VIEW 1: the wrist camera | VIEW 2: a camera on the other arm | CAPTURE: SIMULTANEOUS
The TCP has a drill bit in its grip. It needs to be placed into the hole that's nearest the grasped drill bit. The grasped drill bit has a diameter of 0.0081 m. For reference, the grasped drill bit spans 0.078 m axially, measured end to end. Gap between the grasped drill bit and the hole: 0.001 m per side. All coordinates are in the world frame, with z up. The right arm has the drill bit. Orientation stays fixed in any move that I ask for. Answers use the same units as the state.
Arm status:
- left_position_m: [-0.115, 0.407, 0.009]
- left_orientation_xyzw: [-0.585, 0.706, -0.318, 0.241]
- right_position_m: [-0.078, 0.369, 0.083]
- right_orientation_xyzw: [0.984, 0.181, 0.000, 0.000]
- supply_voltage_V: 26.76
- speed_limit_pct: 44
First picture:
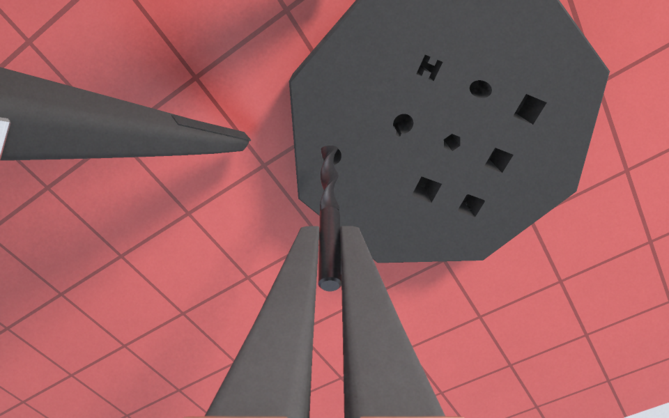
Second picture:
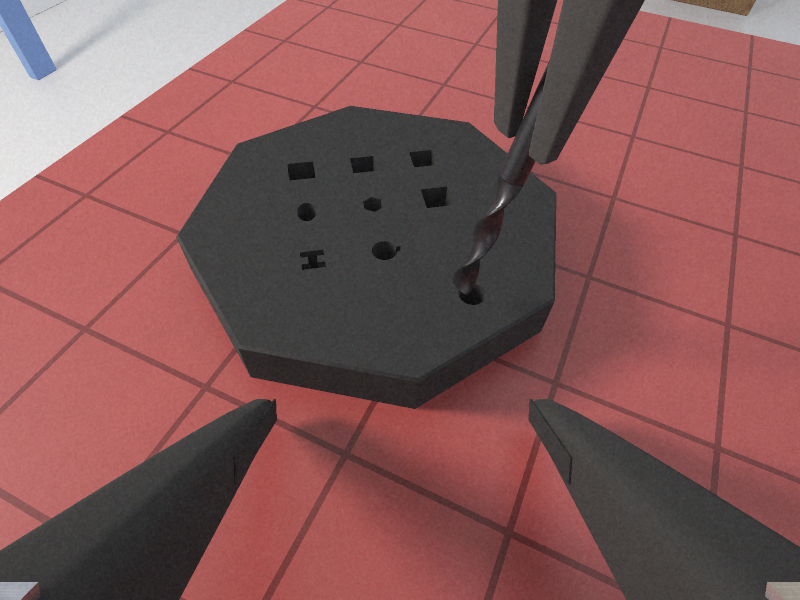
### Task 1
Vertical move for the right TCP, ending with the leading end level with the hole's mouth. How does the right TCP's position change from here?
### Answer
[0.000, 0.000, -0.010]
